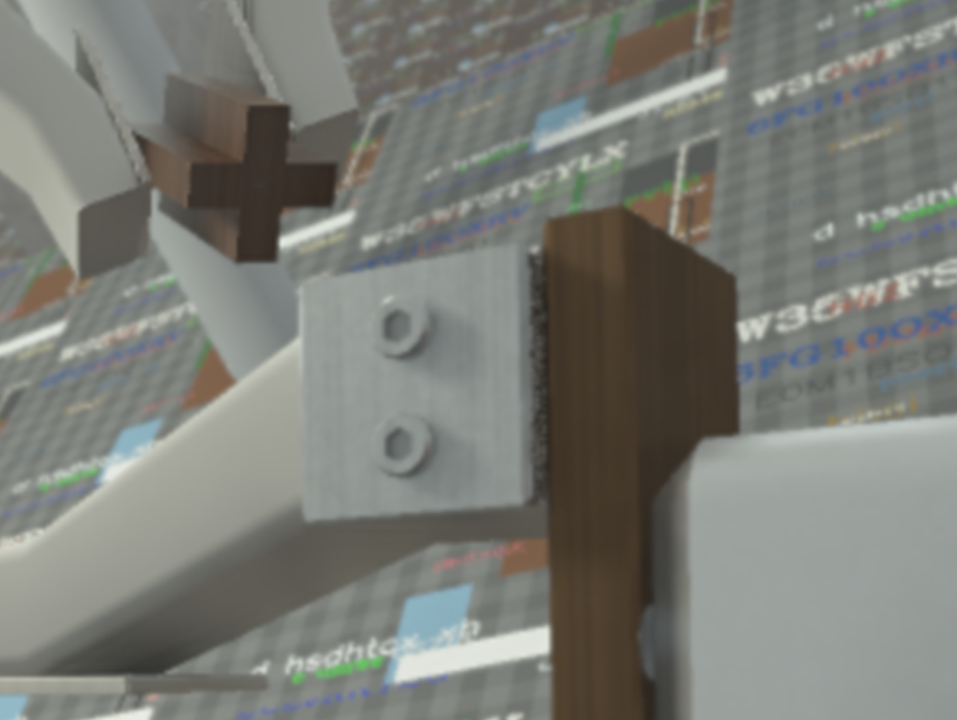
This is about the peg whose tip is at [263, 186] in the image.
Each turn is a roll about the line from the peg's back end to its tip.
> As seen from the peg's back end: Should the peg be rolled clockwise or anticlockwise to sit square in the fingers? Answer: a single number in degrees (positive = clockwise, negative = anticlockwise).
19

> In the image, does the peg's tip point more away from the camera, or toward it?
Toward

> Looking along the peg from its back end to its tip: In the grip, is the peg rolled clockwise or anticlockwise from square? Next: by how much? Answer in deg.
Anticlockwise, 19°

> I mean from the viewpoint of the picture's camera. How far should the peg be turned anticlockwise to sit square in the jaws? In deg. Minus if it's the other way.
19

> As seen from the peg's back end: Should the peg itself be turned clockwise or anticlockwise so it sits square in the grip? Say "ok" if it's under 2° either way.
Clockwise
